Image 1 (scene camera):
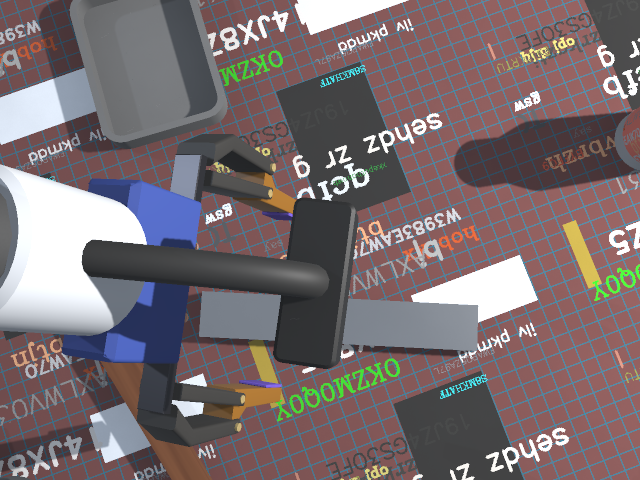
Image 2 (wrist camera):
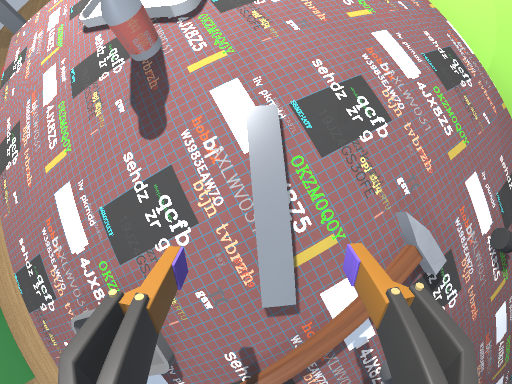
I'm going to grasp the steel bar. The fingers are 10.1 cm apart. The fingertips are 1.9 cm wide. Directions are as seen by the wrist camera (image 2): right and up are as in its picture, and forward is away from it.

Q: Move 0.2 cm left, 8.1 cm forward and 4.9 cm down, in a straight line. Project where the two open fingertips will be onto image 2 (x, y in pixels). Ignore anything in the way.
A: (210, 283) and (310, 281)

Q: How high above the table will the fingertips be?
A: -0.1 cm

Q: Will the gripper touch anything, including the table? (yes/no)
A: yes

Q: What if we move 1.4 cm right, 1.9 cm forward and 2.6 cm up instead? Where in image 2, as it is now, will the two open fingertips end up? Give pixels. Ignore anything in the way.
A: (211, 216) and (354, 213)

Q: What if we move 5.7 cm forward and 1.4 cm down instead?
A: (205, 256) and (320, 254)

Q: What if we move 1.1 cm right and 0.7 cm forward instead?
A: (205, 257) and (356, 252)

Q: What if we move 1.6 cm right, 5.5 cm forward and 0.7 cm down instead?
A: (223, 249) and (338, 246)
